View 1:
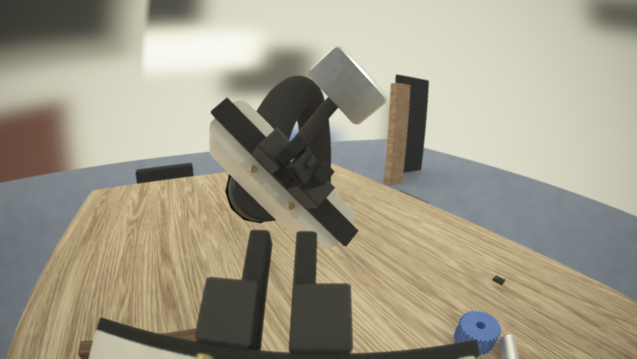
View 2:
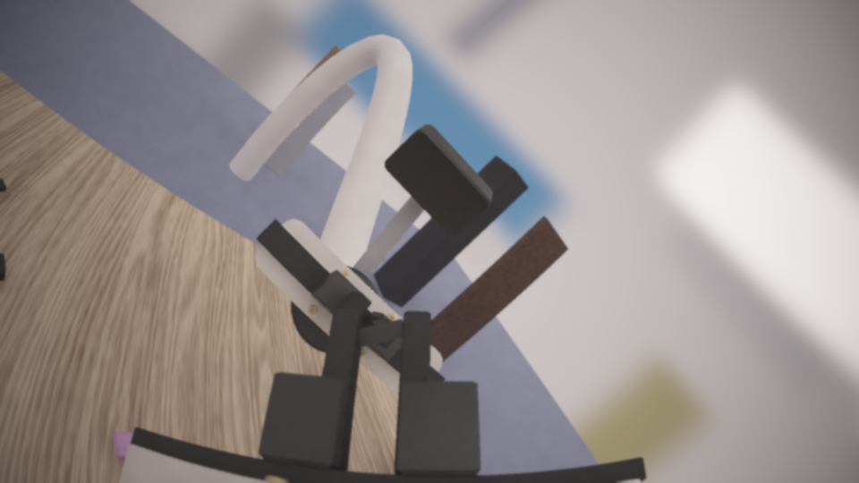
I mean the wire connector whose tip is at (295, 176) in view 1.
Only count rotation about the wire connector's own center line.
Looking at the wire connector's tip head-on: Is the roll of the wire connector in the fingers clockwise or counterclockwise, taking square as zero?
Clockwise
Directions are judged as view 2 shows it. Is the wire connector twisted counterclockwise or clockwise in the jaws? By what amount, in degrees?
Counterclockwise, 15°
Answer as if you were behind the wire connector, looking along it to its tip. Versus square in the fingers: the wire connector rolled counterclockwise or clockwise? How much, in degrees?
Counterclockwise, 15°
